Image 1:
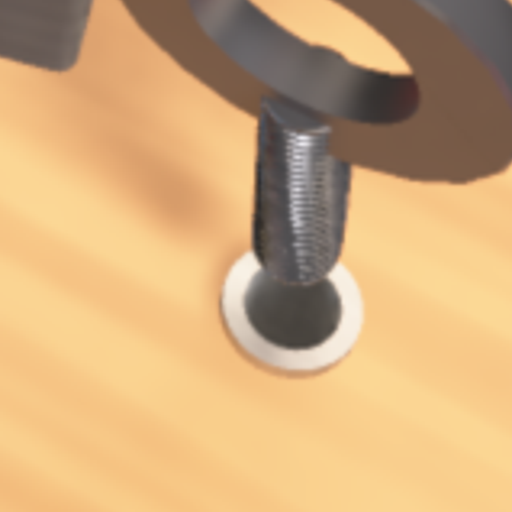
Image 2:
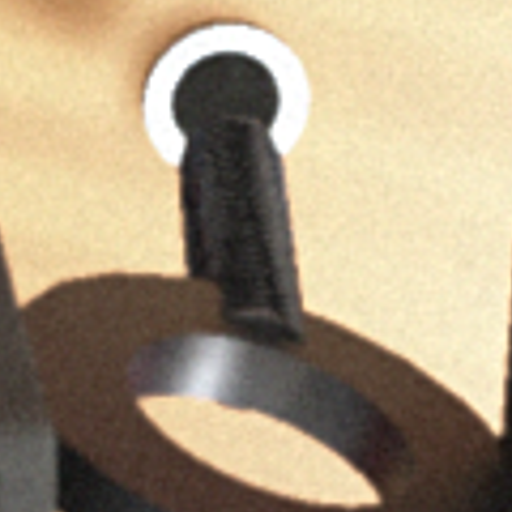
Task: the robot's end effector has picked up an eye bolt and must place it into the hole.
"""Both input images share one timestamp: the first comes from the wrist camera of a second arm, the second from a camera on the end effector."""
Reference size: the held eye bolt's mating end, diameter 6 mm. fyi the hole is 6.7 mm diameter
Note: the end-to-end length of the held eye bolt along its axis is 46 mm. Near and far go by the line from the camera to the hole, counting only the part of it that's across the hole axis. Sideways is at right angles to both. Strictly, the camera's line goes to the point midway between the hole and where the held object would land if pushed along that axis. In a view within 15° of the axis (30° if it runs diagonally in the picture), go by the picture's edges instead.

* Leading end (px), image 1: [296, 244]
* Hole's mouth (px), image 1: [292, 305]
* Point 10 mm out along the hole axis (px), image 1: [318, 243]
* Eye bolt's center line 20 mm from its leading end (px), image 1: [308, 117]
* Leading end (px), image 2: [230, 160]
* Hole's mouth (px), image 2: [226, 103]
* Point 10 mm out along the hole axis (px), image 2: [254, 161]
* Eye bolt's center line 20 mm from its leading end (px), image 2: [246, 323]
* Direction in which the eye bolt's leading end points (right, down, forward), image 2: [0.12, -0.42, 0.90]
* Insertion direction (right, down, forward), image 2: [0.00, -0.34, 0.94]
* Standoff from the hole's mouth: 0.93 cm
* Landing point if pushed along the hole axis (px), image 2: [204, 106]
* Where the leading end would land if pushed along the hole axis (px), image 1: [274, 302]
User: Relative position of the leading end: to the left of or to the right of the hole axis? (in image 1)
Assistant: Left
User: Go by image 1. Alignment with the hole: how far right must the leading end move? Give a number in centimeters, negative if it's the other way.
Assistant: 0.12
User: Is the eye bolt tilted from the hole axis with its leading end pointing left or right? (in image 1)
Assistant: Right
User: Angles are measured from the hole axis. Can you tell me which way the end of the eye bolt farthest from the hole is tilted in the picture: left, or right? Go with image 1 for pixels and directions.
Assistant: Left
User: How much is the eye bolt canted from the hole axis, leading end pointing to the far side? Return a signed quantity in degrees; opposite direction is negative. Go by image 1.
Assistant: 6
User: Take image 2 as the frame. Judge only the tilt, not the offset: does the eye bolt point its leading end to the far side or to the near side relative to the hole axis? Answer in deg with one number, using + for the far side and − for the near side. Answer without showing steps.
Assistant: -1
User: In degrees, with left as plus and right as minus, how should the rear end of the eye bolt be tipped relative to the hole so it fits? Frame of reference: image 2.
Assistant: -8°
